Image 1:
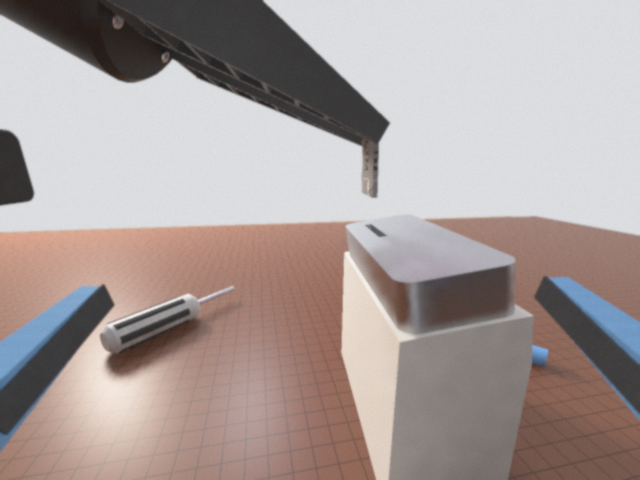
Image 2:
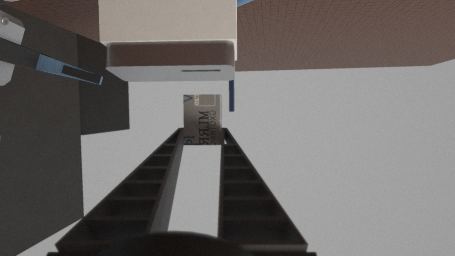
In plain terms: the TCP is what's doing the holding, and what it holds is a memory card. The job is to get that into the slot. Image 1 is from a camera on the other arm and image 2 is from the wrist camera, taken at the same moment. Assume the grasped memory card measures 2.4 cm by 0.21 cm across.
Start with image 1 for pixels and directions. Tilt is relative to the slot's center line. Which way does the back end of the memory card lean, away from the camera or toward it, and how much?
Away from the camera, 2 degrees.
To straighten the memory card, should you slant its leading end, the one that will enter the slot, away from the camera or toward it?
away
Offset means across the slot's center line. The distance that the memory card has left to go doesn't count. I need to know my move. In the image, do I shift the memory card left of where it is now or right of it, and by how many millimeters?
Right of it, 1.0 mm
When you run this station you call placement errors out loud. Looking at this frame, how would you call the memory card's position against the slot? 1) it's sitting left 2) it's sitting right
1
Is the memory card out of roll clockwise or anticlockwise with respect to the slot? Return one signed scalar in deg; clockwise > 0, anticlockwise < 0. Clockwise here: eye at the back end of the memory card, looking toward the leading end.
3
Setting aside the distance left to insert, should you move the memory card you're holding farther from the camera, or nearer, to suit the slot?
Nearer
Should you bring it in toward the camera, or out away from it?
In toward the camera
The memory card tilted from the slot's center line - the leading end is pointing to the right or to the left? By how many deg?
7° left
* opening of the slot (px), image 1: [374, 230]
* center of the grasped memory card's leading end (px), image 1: [368, 195]
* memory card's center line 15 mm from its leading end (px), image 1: [369, 159]
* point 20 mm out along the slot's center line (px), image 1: [370, 185]
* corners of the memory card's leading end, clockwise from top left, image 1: [361, 192], [365, 192], [377, 198], [372, 198]
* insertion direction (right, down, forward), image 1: [0.15, 0.95, 0.26]
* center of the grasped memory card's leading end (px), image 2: [202, 94]
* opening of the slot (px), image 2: [200, 70]
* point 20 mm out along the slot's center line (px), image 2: [200, 101]
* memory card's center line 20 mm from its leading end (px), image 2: [202, 126]
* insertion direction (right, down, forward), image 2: [0.00, -0.99, 0.10]
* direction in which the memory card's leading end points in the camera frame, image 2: [-0.01, -1.00, -0.03]
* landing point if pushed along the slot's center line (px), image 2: [202, 70]
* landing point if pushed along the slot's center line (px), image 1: [372, 229]
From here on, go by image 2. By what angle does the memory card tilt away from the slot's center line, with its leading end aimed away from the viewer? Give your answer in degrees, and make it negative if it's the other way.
-8
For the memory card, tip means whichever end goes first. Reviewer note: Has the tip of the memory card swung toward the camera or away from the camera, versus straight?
The tip has swung 8° toward the camera.
